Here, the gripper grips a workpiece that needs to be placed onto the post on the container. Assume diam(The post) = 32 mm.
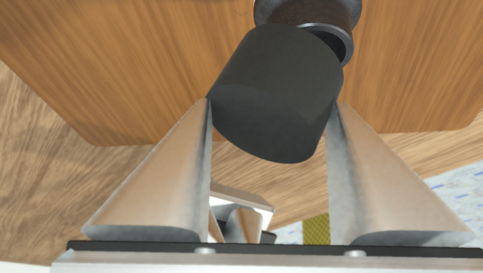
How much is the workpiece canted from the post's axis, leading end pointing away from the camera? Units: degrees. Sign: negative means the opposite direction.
7.0
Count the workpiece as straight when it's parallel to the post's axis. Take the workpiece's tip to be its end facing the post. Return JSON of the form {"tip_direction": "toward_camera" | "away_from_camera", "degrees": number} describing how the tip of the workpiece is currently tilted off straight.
{"tip_direction": "away_from_camera", "degrees": 7.0}
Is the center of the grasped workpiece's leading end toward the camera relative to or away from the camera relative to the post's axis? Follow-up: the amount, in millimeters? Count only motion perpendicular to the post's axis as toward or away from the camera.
Toward, 7 mm
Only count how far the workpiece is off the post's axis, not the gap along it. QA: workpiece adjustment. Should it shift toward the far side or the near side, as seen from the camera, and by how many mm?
Far side, 7 mm
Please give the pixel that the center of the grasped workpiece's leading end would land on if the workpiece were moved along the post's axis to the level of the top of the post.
(288, 44)
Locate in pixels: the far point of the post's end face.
(310, 80)
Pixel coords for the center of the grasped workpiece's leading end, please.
(289, 67)
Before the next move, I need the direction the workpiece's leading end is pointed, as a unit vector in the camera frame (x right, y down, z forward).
[0.42, -0.78, 0.47]
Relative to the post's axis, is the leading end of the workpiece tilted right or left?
Right
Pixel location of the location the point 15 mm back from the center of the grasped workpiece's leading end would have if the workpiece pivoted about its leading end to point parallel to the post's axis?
(291, 104)
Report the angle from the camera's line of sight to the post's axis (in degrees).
50.0°
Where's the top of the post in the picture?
(309, 55)
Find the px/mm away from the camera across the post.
1.8
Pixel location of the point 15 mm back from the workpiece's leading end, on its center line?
(273, 99)
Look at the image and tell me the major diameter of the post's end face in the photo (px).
84 px
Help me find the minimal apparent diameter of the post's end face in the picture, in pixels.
54 px
